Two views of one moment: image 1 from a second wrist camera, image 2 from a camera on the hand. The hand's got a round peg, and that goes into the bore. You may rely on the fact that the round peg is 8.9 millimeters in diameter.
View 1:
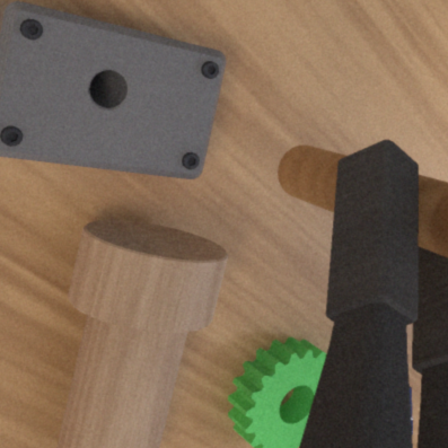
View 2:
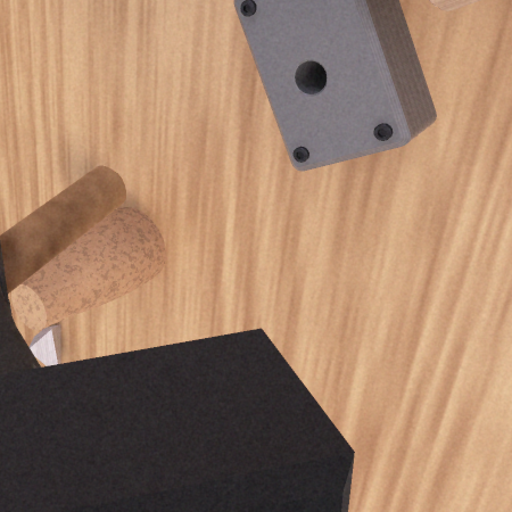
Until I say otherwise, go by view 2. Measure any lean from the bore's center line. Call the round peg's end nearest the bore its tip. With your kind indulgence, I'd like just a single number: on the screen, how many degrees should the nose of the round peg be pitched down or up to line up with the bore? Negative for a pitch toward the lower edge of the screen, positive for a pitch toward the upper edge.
-8.2°

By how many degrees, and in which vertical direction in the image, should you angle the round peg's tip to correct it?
8.2° down

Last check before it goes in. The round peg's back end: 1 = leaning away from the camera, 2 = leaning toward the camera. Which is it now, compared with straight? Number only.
1

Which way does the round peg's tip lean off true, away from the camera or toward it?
Toward
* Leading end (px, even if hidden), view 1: (299, 170)
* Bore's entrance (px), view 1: (109, 89)
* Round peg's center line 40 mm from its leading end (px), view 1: (437, 215)
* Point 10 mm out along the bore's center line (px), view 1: (125, 96)
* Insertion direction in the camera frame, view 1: [-0.65, -0.25, 0.71]
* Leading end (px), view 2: (111, 183)
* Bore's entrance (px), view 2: (309, 78)
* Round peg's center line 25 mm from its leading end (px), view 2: (22, 250)
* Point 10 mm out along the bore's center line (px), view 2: (292, 86)
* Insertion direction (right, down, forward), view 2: [0.67, -0.36, 0.64]
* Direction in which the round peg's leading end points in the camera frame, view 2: [0.65, -0.50, 0.57]
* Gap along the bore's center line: 87.3 mm
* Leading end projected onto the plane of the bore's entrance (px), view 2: (313, 83)
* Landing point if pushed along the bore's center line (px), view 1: (102, 89)
